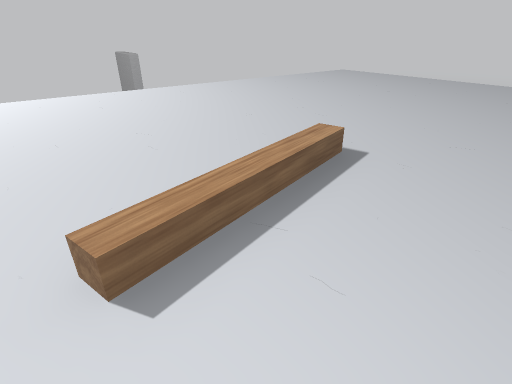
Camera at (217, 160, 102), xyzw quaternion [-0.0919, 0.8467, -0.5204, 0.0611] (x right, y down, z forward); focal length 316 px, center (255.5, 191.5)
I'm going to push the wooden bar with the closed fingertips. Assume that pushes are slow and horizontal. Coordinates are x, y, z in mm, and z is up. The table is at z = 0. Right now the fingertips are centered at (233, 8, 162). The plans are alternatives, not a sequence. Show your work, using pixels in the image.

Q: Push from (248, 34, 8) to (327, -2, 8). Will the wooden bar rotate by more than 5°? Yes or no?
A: Center of mass: (254, 177)
Path: (251, 244) to (146, 196)
Looking along the push, its line passes 58 mm left of the center of mass.
Pushing on the left turns it clockwise.
Answer: Yes

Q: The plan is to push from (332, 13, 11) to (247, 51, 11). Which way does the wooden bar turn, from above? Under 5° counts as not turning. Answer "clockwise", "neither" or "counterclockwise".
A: Center of mass: (254, 177)
Path: (126, 202) to (244, 260)
Looking along the push, its line passes 73 mm right of the center of mass.
Pushing on the right turns it counterclockwise.
Answer: counterclockwise

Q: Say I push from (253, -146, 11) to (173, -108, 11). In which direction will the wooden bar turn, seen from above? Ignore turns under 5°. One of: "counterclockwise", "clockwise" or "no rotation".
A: Center of mass: (254, 177)
Path: (288, 135) to (377, 153)
Looking along the push, its line passes 103 mm left of the center of mass.
Pushing on the left turns it clockwise.
Answer: clockwise

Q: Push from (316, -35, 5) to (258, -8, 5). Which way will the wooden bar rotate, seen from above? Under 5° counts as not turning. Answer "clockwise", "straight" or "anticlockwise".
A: Center of mass: (254, 177)
Path: (183, 181) to (251, 207)
Looking along the push, its line passes 24 mm right of the center of mass.
Pushing on the right turns it counterclockwise.
Answer: anticlockwise

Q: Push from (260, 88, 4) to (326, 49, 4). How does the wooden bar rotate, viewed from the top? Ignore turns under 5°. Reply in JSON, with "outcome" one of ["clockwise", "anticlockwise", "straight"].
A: Center of mass: (254, 177)
Path: (184, 334) to (97, 248)
Looking along the push, its line passes 106 mm left of the center of mass.
Pushing on the left turns it clockwise.
Answer: {"outcome": "clockwise"}

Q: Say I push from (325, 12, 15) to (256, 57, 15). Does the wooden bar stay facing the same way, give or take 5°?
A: Center of mass: (254, 177)
Path: (135, 197) to (221, 260)
Looking along the push, its line passes 75 mm right of the center of mass.
Pushing on the right turns it counterclockwise.
Answer: No.
